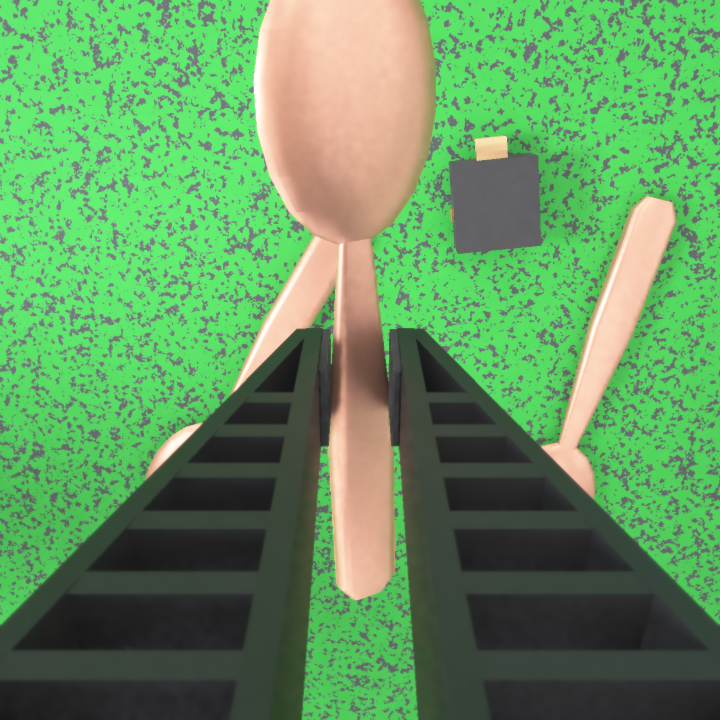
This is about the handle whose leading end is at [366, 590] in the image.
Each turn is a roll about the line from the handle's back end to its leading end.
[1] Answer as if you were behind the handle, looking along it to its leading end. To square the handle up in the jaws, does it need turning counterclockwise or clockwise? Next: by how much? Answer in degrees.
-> 24° clockwise

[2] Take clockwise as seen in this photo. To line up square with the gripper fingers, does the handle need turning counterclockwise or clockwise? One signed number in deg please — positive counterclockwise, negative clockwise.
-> -24

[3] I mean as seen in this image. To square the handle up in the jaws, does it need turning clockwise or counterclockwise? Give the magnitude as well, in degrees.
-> 24° clockwise
